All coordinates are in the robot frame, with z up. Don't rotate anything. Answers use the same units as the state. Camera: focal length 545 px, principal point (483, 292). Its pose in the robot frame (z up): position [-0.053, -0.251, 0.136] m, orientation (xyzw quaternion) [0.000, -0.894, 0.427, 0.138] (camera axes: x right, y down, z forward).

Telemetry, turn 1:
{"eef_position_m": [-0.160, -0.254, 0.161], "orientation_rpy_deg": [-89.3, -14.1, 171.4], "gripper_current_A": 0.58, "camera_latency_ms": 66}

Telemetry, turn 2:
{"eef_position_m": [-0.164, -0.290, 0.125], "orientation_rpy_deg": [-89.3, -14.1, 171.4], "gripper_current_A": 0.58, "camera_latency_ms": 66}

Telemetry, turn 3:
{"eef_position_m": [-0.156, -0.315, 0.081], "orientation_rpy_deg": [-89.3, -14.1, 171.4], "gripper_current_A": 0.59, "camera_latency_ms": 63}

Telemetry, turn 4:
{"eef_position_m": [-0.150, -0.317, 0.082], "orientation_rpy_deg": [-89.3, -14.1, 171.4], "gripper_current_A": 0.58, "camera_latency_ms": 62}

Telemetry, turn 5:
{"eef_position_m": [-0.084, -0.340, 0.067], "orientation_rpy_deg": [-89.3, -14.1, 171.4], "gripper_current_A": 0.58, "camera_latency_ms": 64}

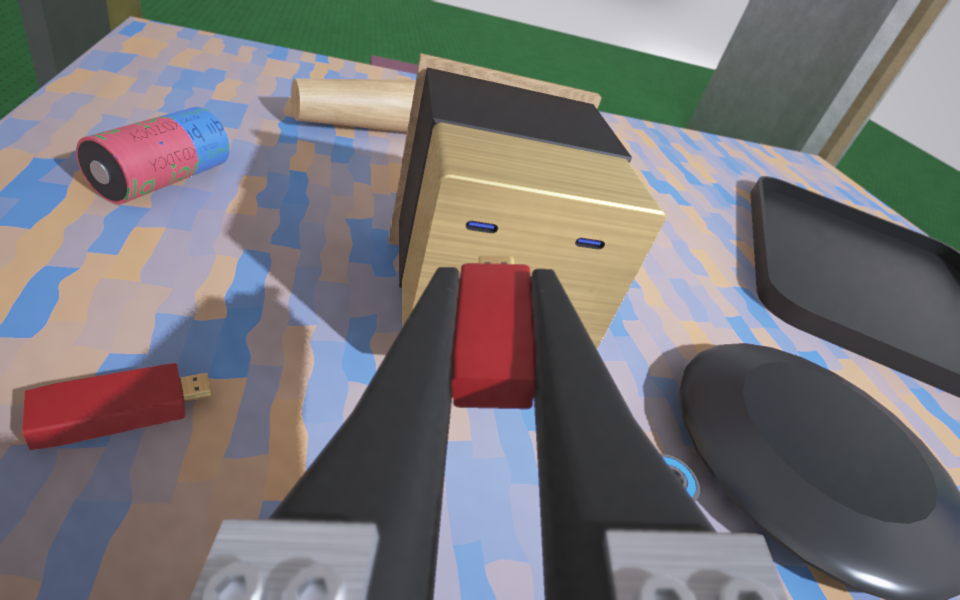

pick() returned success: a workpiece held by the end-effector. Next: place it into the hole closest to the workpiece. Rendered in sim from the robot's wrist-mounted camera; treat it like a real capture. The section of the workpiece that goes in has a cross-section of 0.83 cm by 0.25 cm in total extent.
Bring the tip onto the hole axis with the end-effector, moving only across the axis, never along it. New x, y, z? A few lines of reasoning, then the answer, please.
Now at [-0.084, -0.340, 0.067]
Move by [0.000, 0.000, -0.004]
x: -0.084 + 0.000 = -0.084
y: -0.340 + 0.000 = -0.340
z: 0.067 - 0.004 = 0.063
Answer: [-0.084, -0.340, 0.063]
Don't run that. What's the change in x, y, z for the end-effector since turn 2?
[0.080, -0.050, -0.058]
